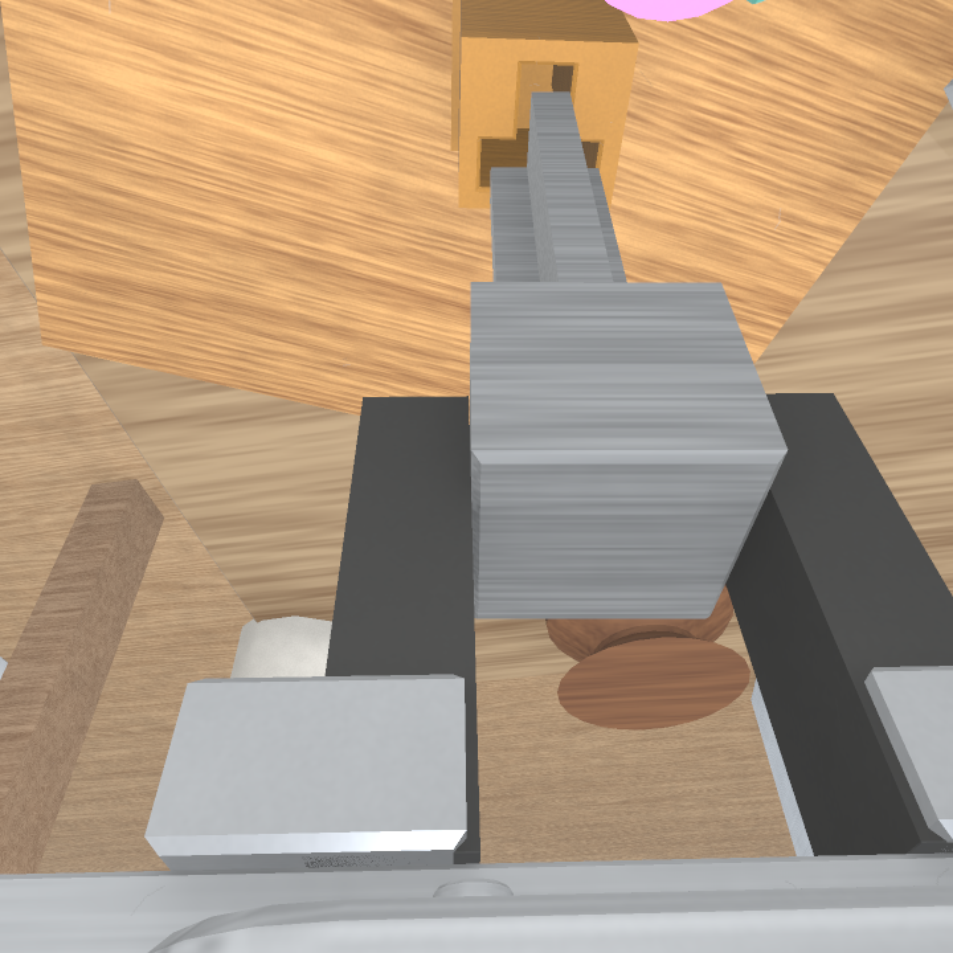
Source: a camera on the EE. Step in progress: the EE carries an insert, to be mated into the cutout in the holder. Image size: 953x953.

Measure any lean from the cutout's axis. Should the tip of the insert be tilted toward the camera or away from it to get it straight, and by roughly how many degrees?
Away from the camera, 1.8°
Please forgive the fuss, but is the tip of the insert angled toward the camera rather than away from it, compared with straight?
Yes
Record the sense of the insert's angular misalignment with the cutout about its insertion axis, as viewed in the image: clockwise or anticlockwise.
anticlockwise
